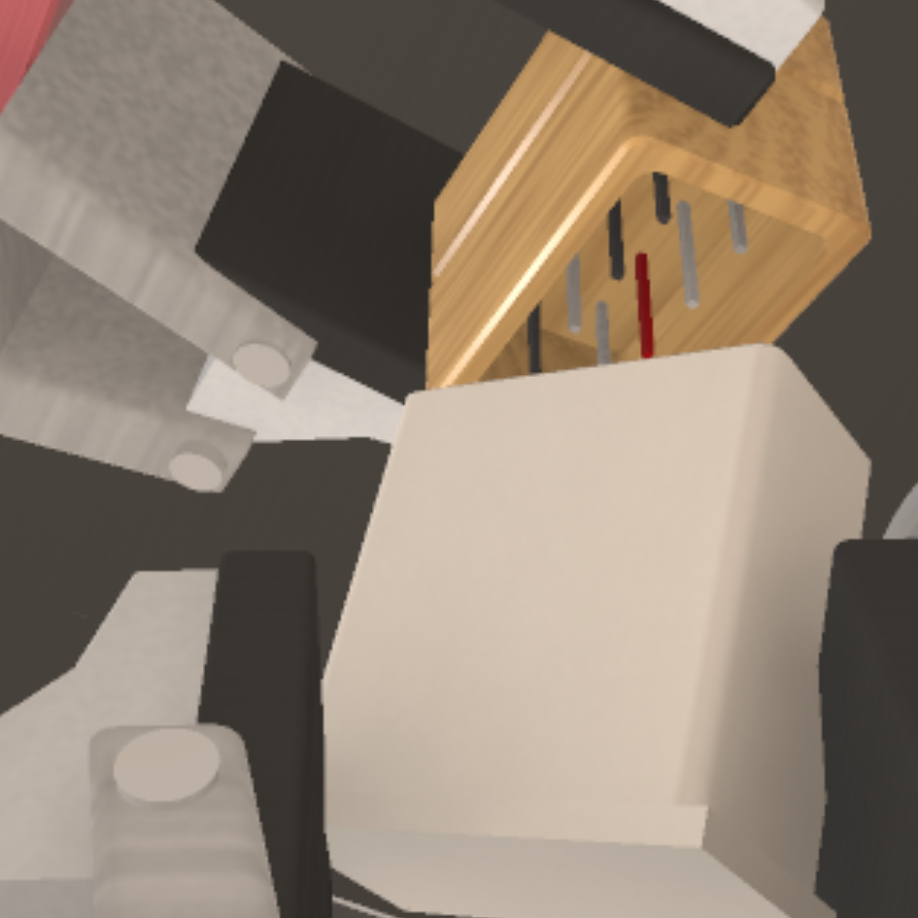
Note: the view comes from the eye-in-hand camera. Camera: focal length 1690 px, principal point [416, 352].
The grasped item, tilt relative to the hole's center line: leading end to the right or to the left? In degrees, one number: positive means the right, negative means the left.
13.6
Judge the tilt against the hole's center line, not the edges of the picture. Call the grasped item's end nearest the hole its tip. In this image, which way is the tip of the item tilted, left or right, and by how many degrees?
Right, 13.6 degrees
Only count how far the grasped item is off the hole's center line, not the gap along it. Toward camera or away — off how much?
4 mm toward the camera.
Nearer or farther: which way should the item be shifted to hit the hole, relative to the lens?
Farther
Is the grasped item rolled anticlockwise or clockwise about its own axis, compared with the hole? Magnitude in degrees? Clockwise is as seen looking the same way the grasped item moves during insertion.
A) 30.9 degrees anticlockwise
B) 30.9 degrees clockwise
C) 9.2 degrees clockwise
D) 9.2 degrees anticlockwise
B
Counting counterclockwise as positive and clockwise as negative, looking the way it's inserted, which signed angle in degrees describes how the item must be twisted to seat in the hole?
30.9°
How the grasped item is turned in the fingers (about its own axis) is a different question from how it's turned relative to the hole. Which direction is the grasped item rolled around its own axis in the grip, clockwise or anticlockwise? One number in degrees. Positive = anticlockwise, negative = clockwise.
35.4
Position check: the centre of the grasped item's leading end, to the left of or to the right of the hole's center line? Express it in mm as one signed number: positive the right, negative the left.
-1
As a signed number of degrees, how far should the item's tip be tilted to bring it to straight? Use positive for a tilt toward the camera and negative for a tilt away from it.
-9.2°
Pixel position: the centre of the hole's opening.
[634, 332]
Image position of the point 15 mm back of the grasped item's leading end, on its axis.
[583, 644]
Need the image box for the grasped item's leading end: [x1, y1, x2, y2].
[399, 336, 878, 499]
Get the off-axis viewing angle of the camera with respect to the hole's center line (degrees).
47.4
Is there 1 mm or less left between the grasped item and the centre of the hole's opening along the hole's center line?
No
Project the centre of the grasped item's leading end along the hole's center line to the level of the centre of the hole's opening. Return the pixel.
[622, 293]
